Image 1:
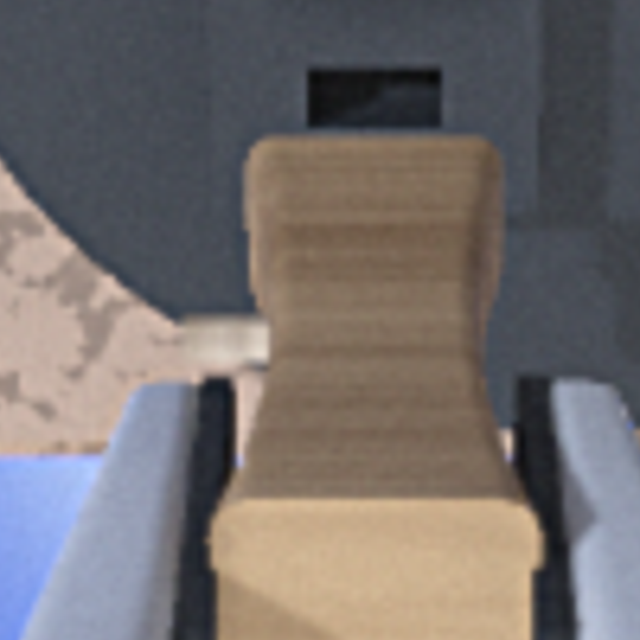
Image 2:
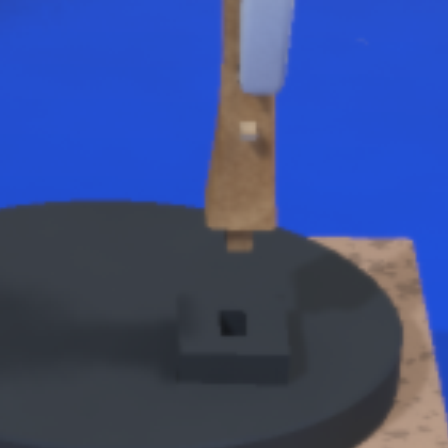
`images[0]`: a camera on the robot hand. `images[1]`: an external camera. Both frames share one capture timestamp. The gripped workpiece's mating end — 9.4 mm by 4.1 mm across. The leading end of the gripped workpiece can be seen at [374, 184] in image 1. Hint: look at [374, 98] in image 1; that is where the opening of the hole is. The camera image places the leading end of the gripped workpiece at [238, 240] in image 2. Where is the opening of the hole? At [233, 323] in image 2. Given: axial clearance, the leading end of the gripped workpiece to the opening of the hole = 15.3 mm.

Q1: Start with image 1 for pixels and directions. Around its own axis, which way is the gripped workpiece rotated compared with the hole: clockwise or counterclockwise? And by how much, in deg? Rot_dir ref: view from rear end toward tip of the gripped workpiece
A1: 0 degrees
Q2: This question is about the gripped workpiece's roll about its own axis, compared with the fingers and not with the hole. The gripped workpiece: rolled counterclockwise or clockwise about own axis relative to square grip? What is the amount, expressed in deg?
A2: 0 degrees
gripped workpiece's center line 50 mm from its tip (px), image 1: [374, 581]
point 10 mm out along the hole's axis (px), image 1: [374, 153]
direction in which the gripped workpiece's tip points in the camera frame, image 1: [0.00, -0.34, 0.94]
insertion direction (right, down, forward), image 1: [0.00, -0.34, 0.94]
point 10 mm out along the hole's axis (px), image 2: [236, 269]
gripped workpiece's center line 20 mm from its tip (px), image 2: [245, 126]
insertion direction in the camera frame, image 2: [-0.01, 0.84, 0.54]
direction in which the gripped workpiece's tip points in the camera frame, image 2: [-0.01, 0.84, 0.54]
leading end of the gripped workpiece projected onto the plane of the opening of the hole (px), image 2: [233, 323]
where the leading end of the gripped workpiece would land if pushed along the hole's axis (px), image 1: [374, 98]
